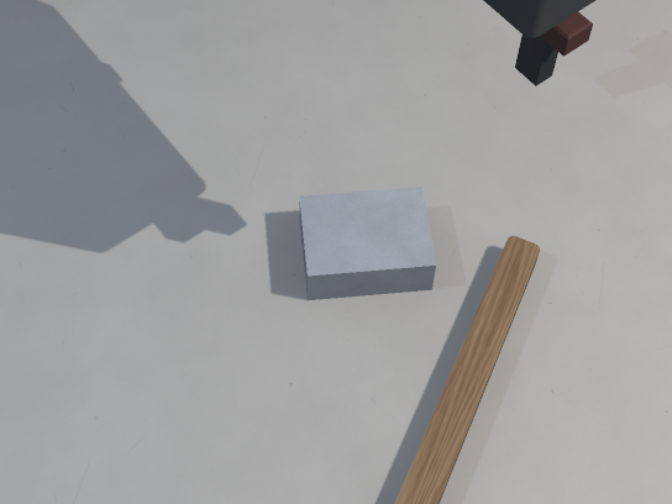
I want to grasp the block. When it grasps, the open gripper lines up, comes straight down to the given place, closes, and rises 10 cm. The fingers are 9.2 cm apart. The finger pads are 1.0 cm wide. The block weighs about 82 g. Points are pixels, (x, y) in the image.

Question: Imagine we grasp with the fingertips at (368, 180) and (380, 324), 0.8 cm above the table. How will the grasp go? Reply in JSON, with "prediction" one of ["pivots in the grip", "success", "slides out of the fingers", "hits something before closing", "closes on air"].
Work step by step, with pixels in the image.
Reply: Way in: clear.
The fingers overlap it by 1.8 cm from their tips.
Width at the pads: 5.0 cm
Once gripped, the pads press on it head-on.
Weight: about 82 g
Center of mass: (365, 242), 0.5 cm horizontally from the middle of where it's gripped
The pads can hold that.
Answer: {"prediction": "success"}
